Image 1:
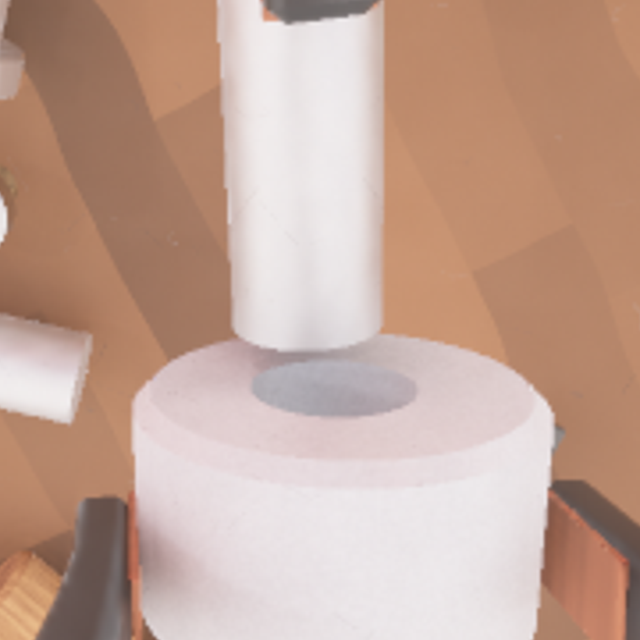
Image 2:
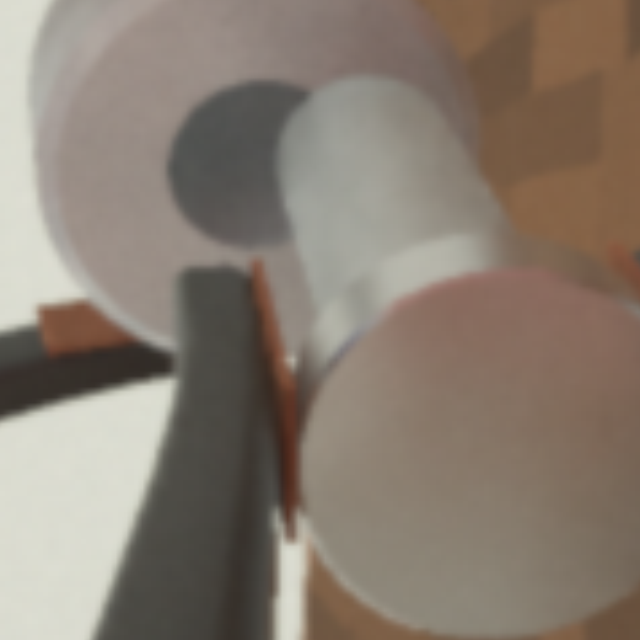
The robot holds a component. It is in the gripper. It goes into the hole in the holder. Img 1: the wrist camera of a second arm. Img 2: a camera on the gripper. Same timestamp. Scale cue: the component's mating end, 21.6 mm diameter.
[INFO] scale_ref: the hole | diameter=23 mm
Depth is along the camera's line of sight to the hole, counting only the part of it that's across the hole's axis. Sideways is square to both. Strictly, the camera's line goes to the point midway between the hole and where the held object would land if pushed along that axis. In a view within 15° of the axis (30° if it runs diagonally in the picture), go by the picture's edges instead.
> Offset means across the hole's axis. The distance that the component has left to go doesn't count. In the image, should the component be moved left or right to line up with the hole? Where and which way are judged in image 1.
Right
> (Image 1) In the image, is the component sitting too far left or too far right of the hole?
Left
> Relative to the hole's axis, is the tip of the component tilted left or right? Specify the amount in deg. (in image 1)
2 degrees right
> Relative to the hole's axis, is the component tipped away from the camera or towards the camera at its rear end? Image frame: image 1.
Towards
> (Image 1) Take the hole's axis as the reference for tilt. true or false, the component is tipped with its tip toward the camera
false
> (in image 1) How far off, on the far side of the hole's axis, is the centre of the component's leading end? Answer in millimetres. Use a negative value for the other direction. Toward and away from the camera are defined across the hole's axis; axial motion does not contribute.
11.8
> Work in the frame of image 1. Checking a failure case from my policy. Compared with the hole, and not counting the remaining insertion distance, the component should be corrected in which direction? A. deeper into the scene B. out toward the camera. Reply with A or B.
B
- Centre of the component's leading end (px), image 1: x=307, y=322
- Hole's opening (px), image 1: x=333, y=387
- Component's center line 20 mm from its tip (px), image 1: x=304, y=189
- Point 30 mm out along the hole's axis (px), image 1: x=338, y=170
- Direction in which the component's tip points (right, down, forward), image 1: [0.08, 0.92, 0.38]
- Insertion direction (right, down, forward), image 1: [0.04, 0.95, 0.31]
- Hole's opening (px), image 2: x=258, y=166
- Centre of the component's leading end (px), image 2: x=364, y=160
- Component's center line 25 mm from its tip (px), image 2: x=399, y=235
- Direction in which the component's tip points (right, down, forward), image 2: [-0.01, -0.27, 0.96]
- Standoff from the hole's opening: 5.7 mm
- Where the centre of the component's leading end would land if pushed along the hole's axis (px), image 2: x=354, y=143
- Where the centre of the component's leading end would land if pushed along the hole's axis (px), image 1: x=306, y=359
